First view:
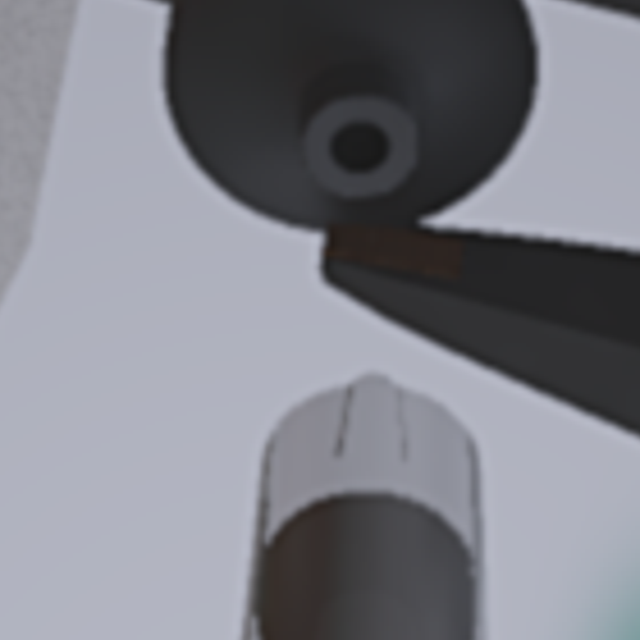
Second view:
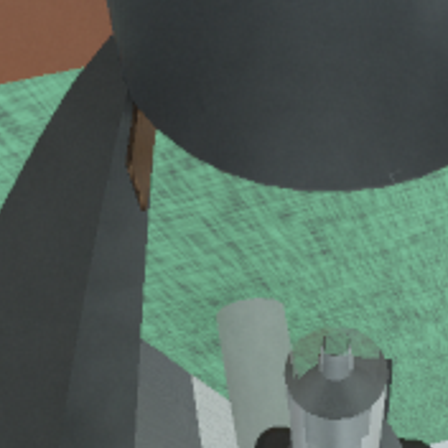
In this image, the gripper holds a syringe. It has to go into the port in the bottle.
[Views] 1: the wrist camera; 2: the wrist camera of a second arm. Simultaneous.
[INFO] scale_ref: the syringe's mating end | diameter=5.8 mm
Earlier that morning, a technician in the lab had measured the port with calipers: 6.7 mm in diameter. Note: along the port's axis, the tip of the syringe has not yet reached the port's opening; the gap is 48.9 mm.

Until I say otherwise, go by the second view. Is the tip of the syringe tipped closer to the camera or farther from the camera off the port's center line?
Closer
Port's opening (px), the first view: (359, 147)
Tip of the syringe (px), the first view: (373, 394)
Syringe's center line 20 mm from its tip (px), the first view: (369, 536)
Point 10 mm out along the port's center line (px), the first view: (364, 187)
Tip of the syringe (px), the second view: (336, 343)
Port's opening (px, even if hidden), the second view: (331, 150)
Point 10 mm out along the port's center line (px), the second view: (331, 201)
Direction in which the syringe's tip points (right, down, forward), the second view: [-0.01, -0.69, -0.73]
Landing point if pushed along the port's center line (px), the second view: (335, 144)
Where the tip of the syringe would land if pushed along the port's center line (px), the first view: (349, 150)
